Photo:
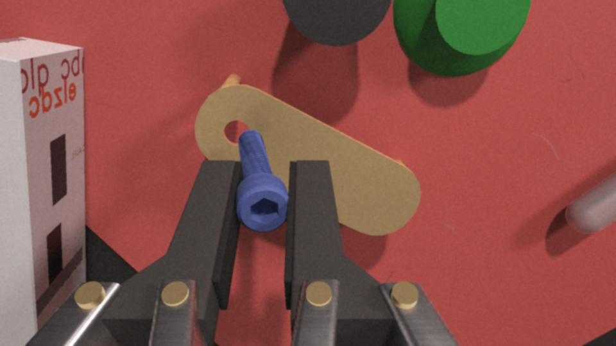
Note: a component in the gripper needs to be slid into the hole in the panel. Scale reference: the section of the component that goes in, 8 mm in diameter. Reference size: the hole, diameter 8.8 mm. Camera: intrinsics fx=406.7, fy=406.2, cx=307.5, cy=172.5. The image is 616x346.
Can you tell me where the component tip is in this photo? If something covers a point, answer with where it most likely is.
(250, 140)
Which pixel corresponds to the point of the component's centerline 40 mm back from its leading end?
(263, 205)
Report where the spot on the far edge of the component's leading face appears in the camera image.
(247, 151)
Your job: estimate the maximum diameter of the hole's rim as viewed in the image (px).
27 px
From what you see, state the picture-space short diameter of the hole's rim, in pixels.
25 px
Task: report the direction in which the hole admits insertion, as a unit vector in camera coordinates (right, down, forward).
[-0.07, -0.37, 0.93]
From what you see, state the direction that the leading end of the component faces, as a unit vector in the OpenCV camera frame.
[-0.20, -0.44, 0.87]
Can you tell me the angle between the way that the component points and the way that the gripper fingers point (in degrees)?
19 deg
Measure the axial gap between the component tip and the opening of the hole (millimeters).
7.6 mm
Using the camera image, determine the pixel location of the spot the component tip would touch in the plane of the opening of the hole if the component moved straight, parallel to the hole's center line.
(251, 134)
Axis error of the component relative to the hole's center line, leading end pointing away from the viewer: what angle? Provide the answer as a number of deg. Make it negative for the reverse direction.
-3
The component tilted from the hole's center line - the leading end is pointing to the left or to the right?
left
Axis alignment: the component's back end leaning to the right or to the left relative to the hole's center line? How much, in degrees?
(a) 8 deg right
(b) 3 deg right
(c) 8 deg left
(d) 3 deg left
a
